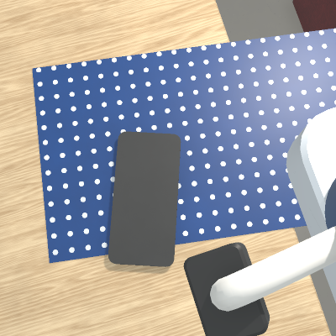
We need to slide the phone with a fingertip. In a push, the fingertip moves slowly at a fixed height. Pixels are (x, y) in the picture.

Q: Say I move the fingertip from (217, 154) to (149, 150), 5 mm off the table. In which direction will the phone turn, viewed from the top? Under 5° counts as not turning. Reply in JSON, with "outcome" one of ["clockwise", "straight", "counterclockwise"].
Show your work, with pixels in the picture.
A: In the picture, it goes mostly left.
The center of mass is at (145, 197).
The push's line passes above the center of mass.
Pushing left, above the center of mass, turns it counterclockwise.
Answer: {"outcome": "counterclockwise"}
